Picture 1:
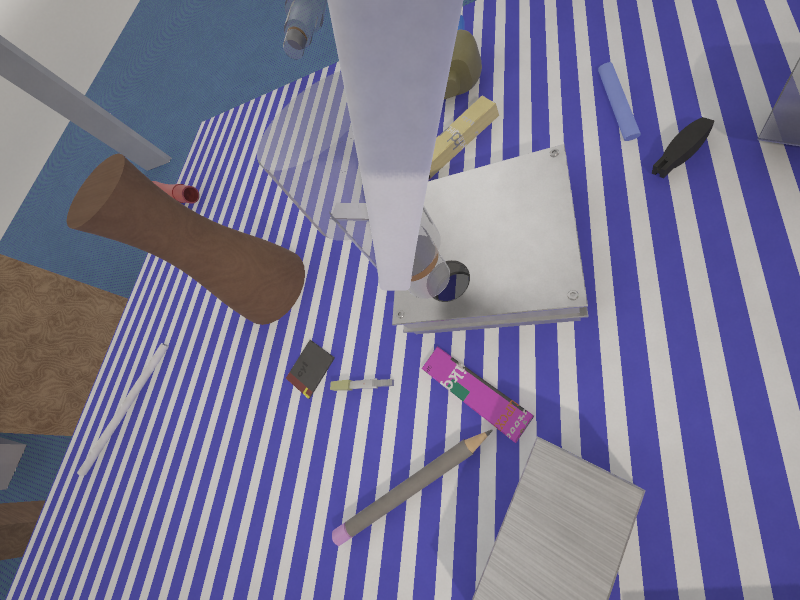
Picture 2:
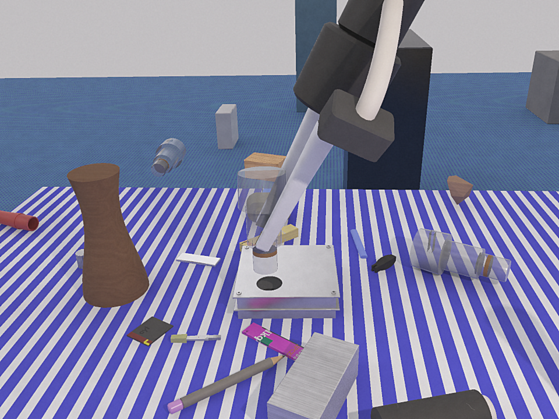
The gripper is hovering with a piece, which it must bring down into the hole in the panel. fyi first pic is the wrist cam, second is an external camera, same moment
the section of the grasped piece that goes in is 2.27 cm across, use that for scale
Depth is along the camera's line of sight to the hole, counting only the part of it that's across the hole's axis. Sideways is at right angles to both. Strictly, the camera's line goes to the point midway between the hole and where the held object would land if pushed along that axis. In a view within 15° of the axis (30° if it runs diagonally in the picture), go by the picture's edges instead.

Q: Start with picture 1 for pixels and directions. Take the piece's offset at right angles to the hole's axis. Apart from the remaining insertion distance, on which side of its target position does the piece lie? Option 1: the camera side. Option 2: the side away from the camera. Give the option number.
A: 1
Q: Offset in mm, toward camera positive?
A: 5.5 mm
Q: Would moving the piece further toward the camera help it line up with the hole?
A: No
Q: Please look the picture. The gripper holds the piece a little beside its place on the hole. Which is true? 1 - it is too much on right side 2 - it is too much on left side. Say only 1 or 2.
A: 2
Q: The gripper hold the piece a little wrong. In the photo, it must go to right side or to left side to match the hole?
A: Right side
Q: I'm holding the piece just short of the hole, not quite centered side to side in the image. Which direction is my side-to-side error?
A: Leftward.
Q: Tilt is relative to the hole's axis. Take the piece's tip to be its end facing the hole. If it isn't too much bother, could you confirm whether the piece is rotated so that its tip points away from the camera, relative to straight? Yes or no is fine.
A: No
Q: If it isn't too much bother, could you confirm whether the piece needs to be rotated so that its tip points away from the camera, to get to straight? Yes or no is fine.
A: Yes
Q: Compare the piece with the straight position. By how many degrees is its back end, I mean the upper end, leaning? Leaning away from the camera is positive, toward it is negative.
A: +5.6°
